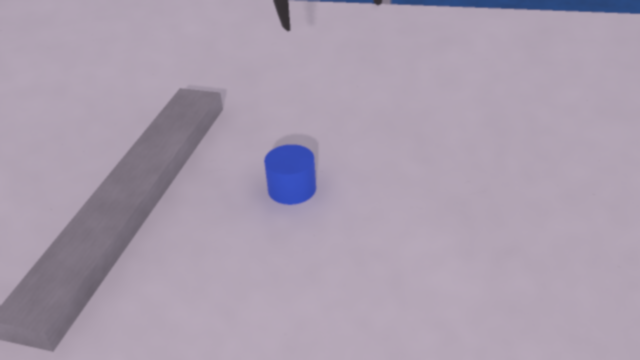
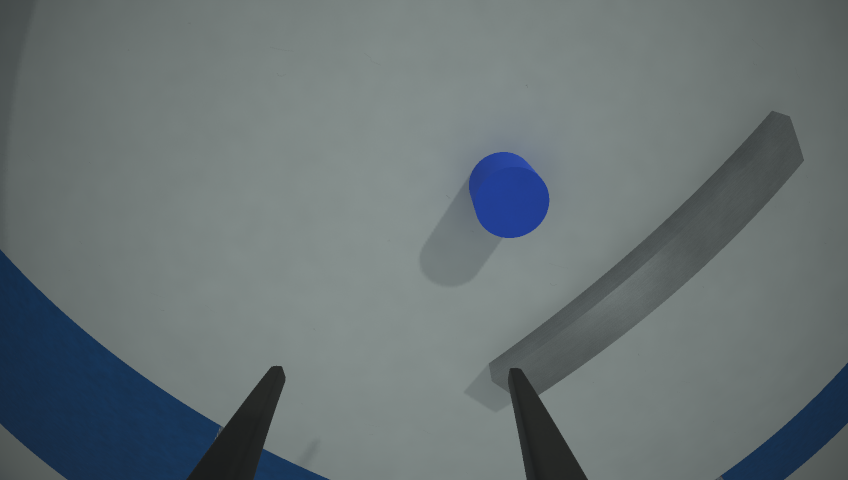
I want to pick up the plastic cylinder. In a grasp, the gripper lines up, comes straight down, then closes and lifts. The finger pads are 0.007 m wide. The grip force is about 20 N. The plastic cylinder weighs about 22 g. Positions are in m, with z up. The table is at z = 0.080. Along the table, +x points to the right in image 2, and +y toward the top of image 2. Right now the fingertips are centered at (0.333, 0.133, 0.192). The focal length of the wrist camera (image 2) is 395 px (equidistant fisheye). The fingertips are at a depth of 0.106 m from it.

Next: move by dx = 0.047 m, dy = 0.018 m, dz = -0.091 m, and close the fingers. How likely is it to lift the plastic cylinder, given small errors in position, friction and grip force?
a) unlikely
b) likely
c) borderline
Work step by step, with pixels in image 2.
Open fingertips: (437, 200) and (572, 200)
Their height above the table: 0.021 m
Way in: clear.
The fingers overlap it by 0.006 m from their tips.
Width at the pads: 0.034 m
Once gripped, the pads press on it head-on.
Weight: about 22 g
Center of mass: (507, 193), 0.000 m horizontally from the middle of where it's gripped
The pads can hold that.
Answer: b

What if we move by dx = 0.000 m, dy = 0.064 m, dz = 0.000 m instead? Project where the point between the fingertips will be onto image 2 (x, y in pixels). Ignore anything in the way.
(381, 146)

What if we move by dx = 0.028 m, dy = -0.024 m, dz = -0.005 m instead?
(484, 414)
